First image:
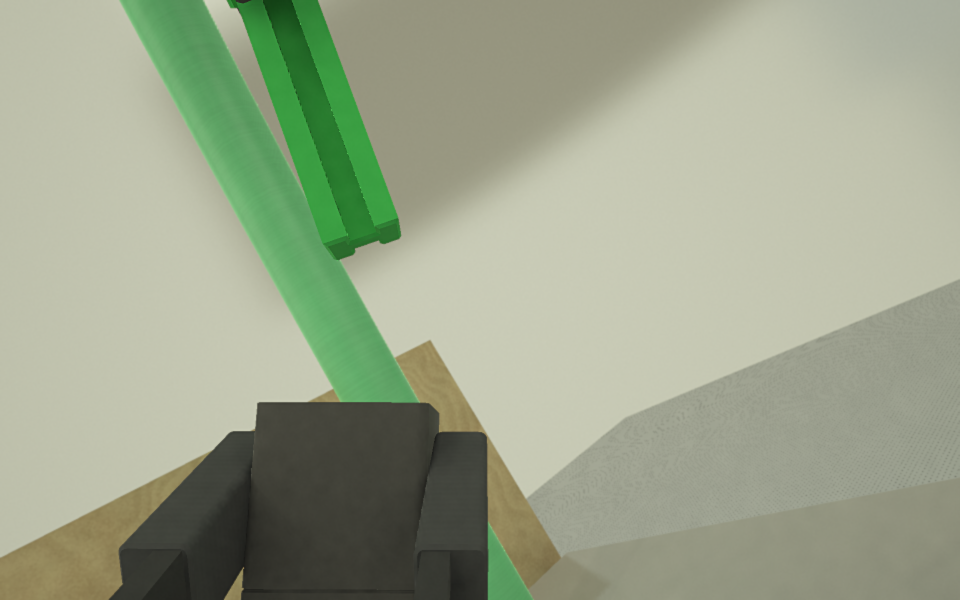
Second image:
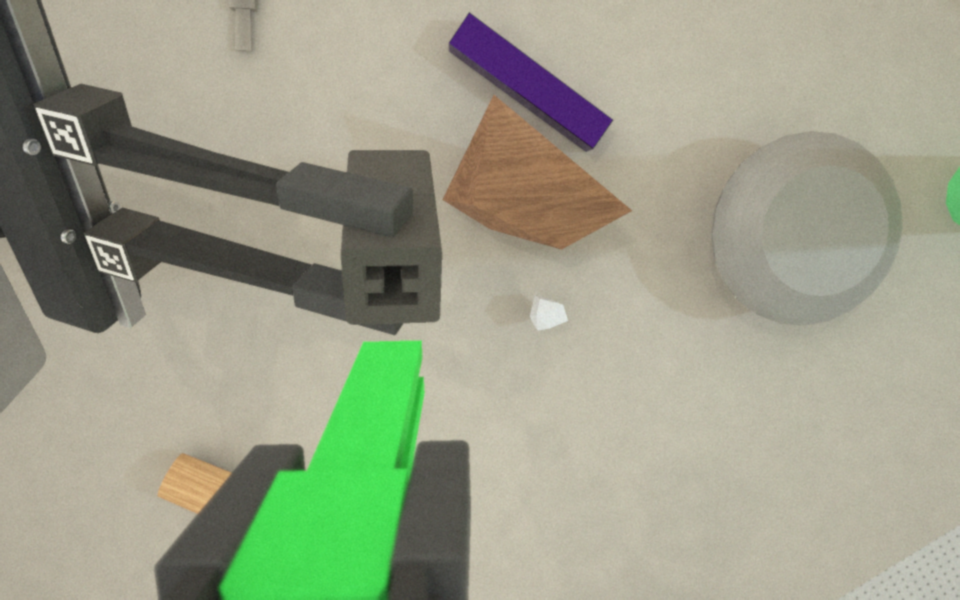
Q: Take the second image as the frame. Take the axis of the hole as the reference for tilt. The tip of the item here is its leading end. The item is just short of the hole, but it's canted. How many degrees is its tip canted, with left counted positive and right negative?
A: -8°
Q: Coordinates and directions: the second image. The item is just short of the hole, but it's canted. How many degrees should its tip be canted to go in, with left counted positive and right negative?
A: +8°
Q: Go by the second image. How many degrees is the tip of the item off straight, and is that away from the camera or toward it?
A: 21°, away from the camera
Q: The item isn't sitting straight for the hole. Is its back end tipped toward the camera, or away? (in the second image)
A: Toward
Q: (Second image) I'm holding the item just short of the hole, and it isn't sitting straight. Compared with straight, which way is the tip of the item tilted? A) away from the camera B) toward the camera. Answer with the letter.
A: A
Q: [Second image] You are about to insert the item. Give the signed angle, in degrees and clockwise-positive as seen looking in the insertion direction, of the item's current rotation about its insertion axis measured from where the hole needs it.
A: -4°
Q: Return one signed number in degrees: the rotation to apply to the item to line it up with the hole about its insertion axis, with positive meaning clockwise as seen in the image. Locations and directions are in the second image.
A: 4
